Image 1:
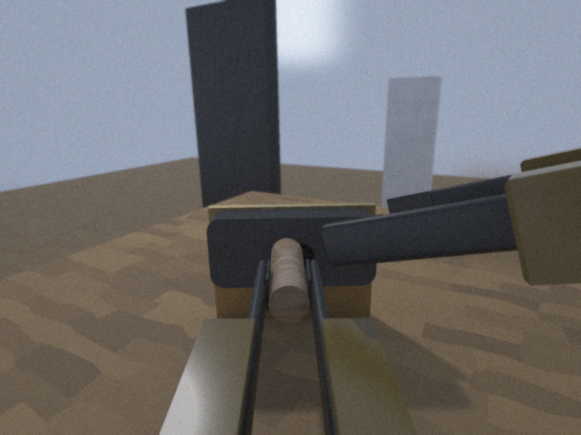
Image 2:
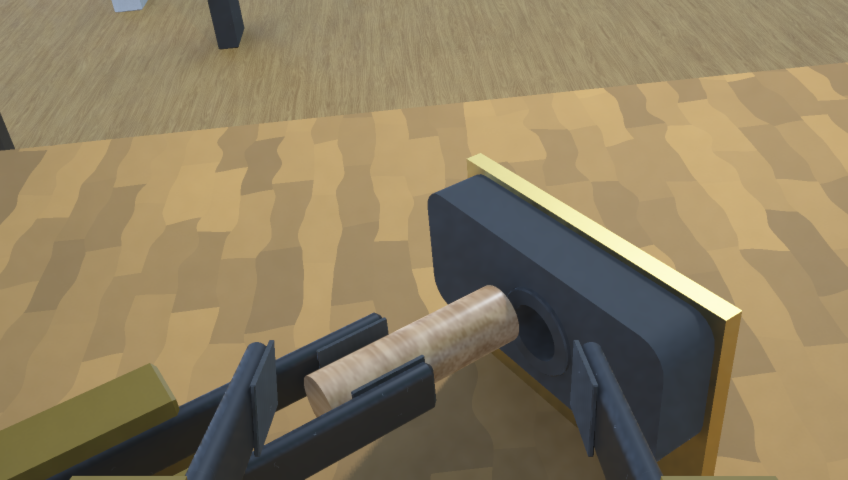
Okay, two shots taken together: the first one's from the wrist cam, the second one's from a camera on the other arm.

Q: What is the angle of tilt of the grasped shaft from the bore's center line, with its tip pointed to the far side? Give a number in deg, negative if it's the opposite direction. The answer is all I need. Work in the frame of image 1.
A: 0.8

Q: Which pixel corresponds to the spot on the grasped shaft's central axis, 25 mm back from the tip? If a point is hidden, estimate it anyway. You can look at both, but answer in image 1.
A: [287, 273]

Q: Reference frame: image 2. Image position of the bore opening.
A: [534, 333]

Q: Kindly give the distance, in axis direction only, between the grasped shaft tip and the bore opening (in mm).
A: 5.4 mm

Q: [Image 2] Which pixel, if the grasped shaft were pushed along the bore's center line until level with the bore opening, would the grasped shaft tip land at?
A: [516, 304]

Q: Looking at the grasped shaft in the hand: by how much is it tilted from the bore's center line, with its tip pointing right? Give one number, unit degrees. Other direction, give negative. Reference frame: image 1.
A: -1.0

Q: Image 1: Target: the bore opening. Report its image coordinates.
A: [300, 257]

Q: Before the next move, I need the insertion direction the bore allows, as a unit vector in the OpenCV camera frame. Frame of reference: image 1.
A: [0.00, -0.29, 0.96]

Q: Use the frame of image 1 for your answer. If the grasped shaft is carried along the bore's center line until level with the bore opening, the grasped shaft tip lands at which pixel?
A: [286, 248]

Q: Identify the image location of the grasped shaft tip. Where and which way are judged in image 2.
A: [499, 312]

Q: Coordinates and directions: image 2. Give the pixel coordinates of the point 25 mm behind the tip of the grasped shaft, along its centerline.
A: [416, 356]

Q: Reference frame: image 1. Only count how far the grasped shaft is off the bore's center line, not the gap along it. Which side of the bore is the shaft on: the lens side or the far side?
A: the lens side

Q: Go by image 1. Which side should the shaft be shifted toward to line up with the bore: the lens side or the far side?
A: the far side

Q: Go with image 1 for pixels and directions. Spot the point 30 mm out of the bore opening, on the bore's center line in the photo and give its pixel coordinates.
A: [302, 284]

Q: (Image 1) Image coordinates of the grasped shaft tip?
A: [286, 252]
